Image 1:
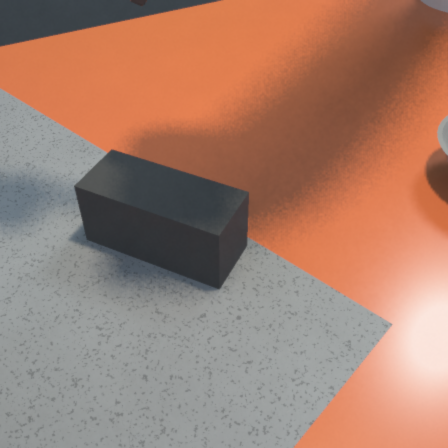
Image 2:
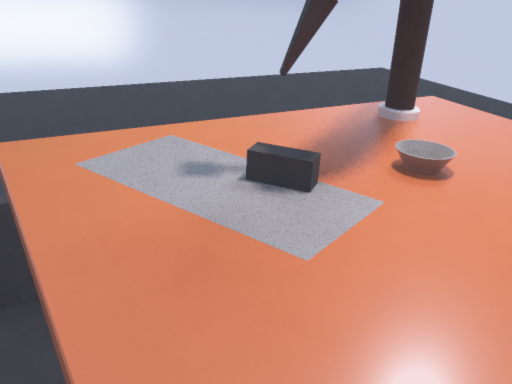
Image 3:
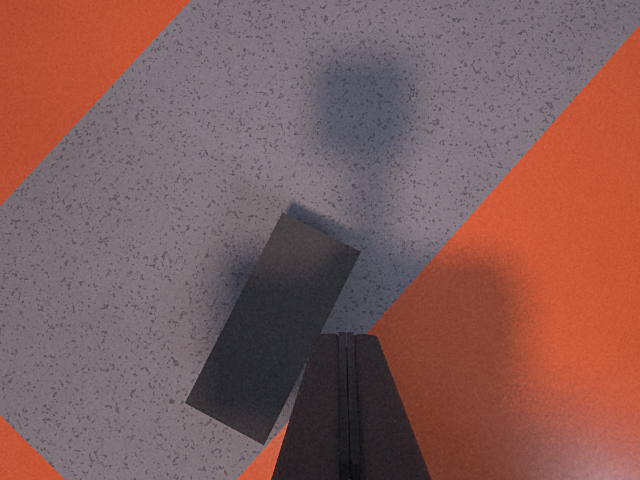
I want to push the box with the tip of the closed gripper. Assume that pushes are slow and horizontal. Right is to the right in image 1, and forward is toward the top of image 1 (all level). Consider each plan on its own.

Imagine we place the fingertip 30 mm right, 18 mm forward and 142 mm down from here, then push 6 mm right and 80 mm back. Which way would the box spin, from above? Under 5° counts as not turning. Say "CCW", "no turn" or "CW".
CW

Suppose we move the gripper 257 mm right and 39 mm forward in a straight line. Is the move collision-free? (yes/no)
yes

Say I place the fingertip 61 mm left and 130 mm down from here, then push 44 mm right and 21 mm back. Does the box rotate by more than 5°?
No

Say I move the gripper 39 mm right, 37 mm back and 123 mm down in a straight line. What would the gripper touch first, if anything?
The box

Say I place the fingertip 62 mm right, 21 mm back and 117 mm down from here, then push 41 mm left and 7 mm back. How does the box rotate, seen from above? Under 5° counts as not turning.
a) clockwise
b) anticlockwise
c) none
a
